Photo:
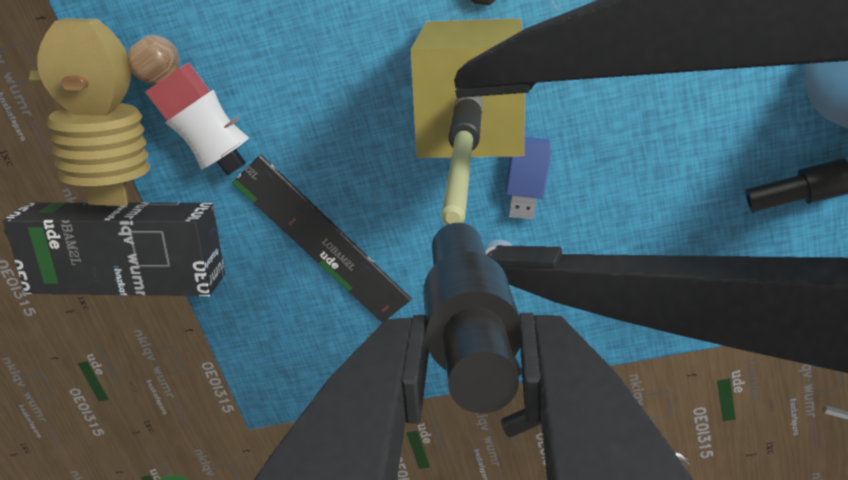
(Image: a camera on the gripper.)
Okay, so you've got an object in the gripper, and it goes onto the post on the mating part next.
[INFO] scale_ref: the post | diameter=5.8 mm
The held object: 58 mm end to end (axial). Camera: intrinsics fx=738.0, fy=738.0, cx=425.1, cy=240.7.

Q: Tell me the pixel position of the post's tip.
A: [452, 217]

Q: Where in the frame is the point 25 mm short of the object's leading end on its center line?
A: [466, 292]

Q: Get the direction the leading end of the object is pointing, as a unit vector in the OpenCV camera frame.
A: [-0.03, -0.35, 0.94]

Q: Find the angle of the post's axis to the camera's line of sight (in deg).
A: 24°

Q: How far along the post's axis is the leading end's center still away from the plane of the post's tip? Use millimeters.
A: 15.6 mm

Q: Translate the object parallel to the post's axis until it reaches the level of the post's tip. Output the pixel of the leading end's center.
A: [460, 218]

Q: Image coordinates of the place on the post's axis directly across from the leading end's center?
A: [448, 245]

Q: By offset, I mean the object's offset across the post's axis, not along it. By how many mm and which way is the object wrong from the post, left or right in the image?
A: 1.9 mm right

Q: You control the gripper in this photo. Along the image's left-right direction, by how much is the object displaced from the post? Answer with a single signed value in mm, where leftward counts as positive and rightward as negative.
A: -1.9 mm

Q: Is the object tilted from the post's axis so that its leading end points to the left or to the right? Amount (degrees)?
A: left, 6°

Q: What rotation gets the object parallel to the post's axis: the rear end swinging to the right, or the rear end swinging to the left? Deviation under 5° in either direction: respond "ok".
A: left

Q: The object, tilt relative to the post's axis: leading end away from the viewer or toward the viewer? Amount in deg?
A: away, 5°

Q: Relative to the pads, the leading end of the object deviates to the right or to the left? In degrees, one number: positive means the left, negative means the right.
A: 6
